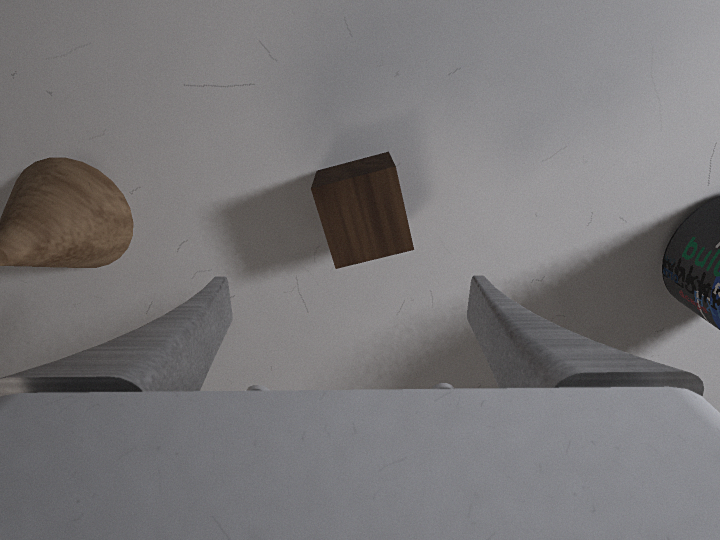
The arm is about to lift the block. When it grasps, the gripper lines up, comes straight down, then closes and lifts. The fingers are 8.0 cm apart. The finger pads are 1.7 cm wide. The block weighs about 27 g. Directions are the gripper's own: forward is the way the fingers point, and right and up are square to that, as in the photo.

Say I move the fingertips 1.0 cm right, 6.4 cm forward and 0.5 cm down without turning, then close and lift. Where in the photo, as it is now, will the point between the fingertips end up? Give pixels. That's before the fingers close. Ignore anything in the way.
(371, 243)

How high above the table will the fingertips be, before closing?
1.6 cm

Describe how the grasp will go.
It's held firmly, and lifts cleanly.
